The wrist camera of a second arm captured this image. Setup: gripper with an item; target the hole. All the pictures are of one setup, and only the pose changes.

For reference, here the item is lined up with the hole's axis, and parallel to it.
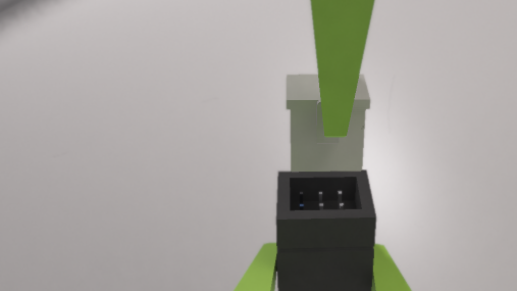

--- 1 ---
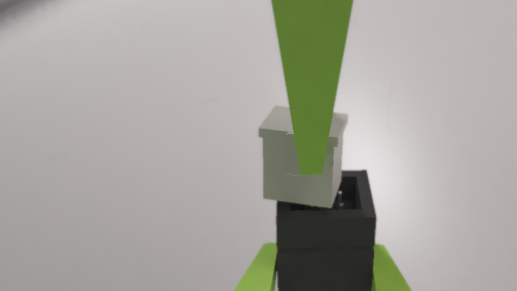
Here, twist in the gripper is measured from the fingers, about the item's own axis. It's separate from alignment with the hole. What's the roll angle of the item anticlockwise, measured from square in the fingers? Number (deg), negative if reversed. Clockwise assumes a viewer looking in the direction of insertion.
-15
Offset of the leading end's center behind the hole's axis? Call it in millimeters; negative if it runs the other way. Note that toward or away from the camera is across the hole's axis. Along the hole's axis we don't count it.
-0.6
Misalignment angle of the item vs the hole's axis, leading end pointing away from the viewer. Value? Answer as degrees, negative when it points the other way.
-5

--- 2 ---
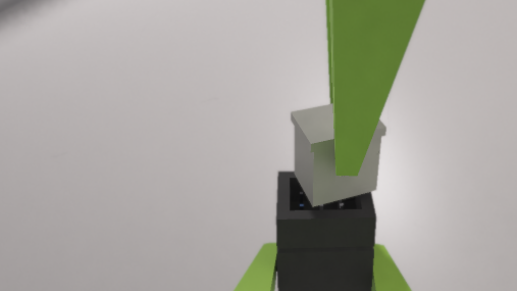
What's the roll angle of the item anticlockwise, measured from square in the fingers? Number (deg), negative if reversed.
+19
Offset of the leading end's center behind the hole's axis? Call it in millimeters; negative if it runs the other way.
+0.2
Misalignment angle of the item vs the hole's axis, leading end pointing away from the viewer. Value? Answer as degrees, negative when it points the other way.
+5
